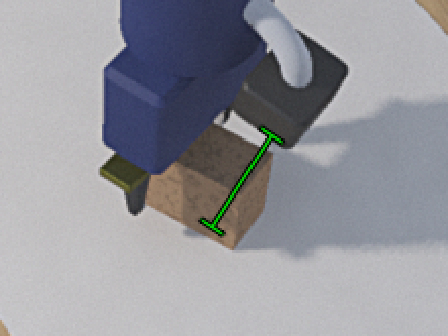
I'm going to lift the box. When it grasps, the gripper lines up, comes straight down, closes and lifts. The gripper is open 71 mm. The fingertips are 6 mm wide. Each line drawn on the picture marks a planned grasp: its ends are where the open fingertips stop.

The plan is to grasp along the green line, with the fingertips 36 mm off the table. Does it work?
Yes
